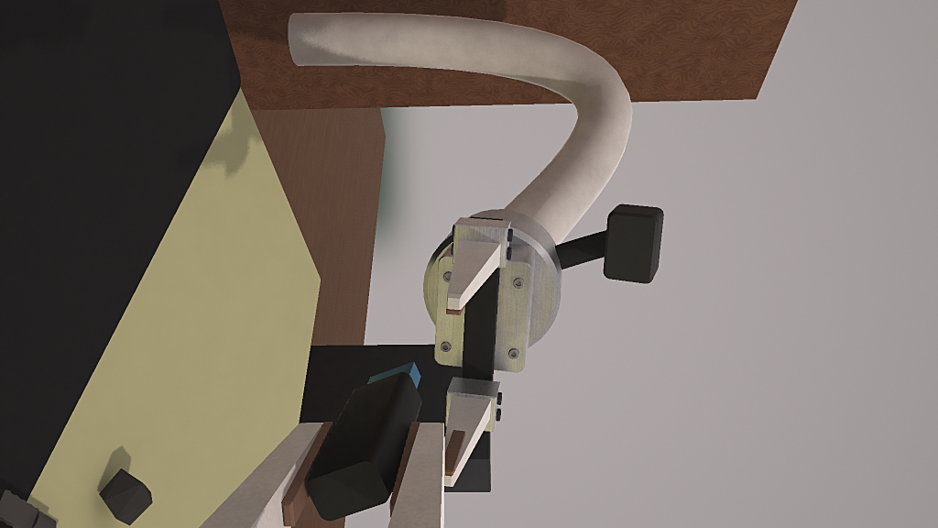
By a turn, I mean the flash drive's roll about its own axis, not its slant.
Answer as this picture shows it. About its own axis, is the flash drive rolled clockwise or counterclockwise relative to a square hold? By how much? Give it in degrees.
21.0 degrees counterclockwise

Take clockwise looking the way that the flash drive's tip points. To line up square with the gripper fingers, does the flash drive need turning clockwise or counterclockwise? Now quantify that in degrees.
21.0 degrees clockwise

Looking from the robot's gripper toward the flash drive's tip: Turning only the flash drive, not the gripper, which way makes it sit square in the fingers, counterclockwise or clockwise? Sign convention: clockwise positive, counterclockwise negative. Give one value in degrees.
21.0
